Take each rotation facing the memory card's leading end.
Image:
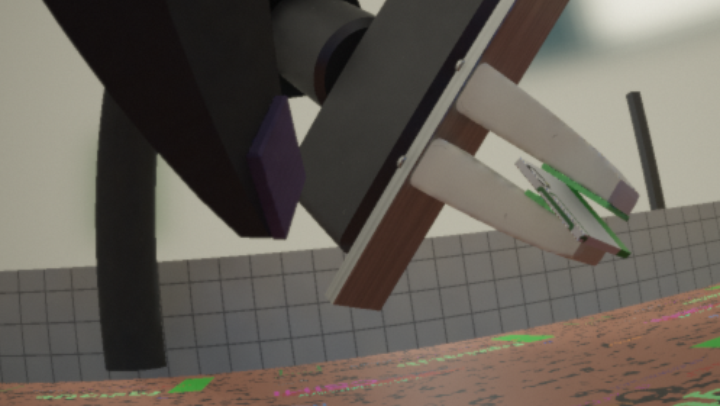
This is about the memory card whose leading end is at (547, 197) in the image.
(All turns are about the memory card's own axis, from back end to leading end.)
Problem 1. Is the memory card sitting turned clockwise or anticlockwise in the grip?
clockwise
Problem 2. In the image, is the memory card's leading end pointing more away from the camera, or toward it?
toward
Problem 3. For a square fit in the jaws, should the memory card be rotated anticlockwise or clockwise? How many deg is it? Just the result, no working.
anticlockwise, 15 deg
